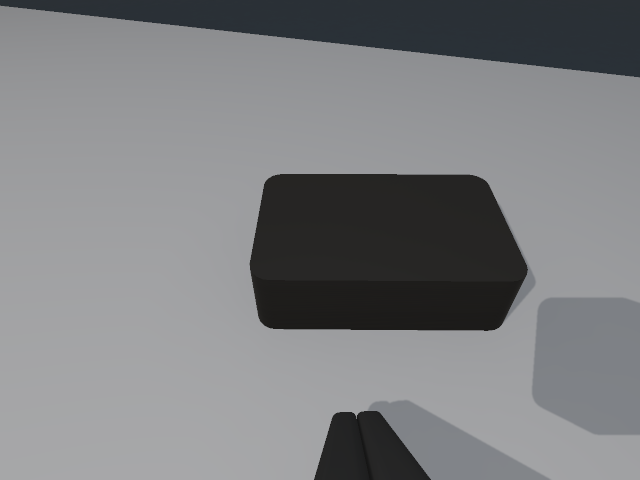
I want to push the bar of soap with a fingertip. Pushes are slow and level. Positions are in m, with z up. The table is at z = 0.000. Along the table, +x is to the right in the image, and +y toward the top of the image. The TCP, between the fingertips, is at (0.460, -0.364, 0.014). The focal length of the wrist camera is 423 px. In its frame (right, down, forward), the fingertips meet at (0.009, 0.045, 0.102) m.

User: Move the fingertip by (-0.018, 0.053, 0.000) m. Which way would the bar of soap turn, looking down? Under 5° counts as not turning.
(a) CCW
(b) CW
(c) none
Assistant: b

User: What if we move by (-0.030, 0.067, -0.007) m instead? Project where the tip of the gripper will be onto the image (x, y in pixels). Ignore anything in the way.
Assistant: (262, 251)

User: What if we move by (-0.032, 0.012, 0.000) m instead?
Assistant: (230, 381)
